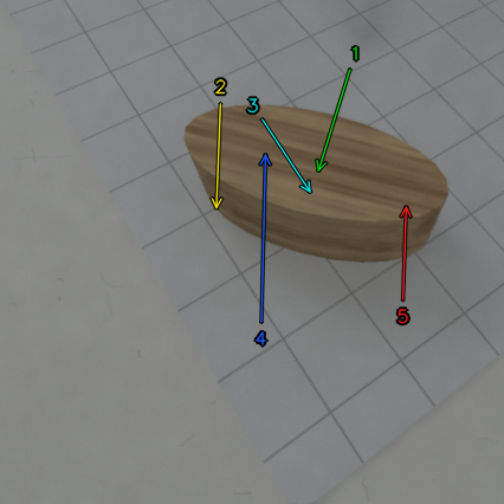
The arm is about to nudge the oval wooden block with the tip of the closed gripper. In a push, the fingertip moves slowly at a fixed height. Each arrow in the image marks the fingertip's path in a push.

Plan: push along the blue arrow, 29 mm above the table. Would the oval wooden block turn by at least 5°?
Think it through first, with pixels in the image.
The push goes from [261, 322] to [265, 155].
In the image, it goes mostly up.
The center of mass is at [315, 186]. Projected to the push's height, it's at [314, 170].
The push's line passes left of the center of mass.
Pushing up, left of the center of mass, turns it clockwise.
Answer: Yes
